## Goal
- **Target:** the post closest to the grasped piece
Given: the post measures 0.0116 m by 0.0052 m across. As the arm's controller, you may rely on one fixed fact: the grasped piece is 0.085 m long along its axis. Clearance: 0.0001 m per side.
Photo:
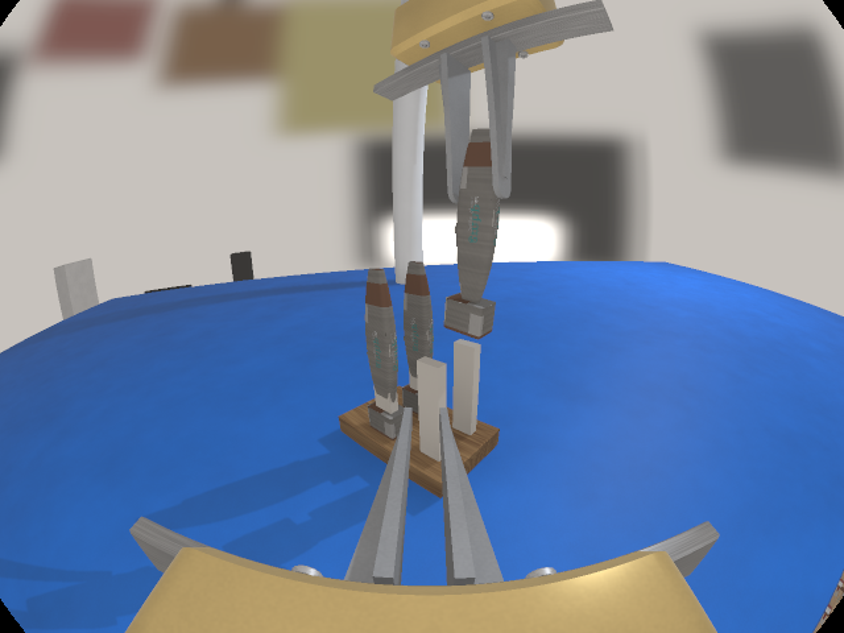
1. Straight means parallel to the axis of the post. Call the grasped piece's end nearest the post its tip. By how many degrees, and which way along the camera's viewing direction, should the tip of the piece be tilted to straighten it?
4° toward the camera
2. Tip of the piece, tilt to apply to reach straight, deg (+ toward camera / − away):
4°
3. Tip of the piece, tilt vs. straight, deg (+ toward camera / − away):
-4°
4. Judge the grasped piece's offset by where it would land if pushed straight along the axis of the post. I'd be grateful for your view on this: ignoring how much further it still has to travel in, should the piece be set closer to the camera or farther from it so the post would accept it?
farther
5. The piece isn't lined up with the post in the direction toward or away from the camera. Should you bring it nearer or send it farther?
Farther
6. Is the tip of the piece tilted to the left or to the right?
The tip is tilted to the left.
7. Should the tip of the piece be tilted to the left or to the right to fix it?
The tip should be tilted to the right.
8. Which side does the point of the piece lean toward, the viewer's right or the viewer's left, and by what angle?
The viewer's left, 5°
